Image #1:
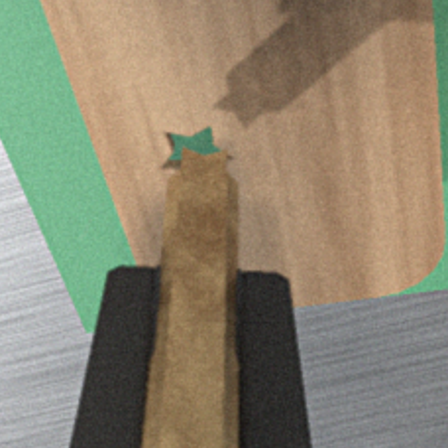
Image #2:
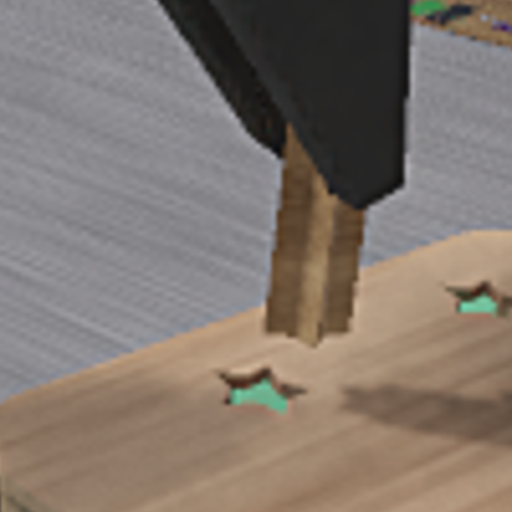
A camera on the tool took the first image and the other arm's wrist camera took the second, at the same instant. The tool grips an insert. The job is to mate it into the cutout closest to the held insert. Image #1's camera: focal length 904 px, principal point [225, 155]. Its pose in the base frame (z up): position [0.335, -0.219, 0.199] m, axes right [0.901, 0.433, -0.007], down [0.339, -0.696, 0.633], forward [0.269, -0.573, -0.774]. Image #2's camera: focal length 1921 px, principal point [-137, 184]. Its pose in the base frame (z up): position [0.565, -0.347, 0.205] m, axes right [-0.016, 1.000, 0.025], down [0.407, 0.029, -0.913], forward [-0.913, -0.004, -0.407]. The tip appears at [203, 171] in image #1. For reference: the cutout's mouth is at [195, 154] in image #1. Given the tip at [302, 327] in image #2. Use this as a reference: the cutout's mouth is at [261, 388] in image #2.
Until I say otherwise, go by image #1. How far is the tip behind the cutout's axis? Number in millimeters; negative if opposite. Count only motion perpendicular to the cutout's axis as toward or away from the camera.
-4

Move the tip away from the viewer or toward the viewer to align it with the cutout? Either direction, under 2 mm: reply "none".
away

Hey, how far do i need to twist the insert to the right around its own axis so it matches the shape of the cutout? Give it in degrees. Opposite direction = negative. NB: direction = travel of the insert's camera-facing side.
-14.3

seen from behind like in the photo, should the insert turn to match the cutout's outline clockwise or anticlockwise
anticlockwise
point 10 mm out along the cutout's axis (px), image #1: [192, 198]
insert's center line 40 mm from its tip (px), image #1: [192, 411]
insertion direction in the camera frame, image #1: [0.01, -0.63, 0.77]
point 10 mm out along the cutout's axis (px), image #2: [271, 312]
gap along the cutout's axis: 8 mm
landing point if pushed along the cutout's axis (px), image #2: [294, 388]
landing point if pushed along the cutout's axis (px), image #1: [205, 136]

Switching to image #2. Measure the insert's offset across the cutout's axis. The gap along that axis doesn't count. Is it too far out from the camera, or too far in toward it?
Too far out from the camera, 1 mm.
